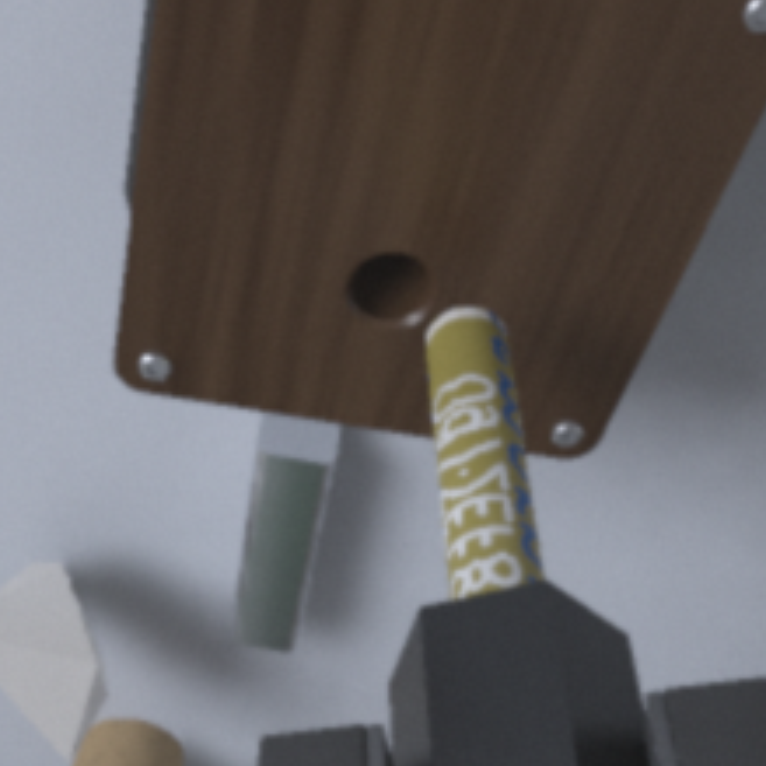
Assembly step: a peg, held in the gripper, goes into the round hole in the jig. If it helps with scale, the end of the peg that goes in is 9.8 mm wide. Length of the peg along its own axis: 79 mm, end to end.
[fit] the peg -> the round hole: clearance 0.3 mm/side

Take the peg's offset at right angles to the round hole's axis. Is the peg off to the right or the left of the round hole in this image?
The right

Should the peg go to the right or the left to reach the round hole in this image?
The left
